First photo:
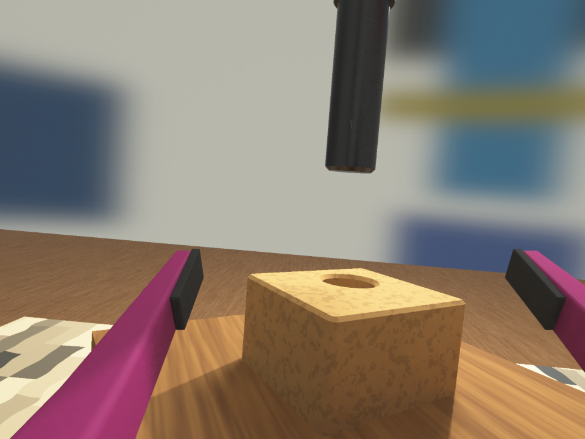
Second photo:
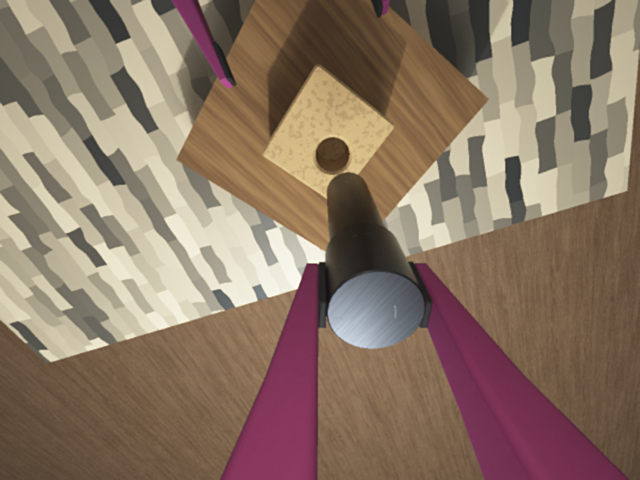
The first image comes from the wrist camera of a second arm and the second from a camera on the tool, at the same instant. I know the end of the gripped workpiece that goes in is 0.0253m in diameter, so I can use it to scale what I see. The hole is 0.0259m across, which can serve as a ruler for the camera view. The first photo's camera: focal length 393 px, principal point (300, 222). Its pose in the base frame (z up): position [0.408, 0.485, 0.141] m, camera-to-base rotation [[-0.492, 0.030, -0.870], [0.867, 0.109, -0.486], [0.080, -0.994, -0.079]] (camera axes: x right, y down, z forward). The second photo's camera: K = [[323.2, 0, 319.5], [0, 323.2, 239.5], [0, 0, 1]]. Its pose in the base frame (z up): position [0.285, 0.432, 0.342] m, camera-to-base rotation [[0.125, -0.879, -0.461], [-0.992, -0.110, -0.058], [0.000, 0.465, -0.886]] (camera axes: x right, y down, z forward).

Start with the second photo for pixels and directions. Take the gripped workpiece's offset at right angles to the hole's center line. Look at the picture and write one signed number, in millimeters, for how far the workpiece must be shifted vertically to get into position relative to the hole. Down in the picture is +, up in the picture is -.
-9.8 mm

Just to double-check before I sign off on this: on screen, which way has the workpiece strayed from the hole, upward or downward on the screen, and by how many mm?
Downward, 9.8 mm

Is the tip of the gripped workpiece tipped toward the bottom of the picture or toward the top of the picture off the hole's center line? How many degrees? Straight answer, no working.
down, 1.1 degrees

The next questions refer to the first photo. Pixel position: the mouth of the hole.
(348, 280)

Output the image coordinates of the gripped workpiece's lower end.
(349, 171)

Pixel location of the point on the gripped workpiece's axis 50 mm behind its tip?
(358, 69)

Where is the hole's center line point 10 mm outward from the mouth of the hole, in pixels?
(350, 260)

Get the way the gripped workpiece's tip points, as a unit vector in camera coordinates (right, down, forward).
[-0.07, 0.99, 0.10]

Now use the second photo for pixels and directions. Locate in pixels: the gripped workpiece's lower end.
(347, 191)

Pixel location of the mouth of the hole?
(332, 155)

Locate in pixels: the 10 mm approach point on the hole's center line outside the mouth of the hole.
(333, 158)

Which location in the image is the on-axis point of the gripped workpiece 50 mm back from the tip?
(354, 224)

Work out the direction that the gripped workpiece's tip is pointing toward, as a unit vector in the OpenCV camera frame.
[0.00, -0.45, 0.89]

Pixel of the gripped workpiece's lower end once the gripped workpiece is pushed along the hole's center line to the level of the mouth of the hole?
(341, 168)

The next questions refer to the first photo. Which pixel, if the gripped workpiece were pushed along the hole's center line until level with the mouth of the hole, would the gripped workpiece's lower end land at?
(340, 274)
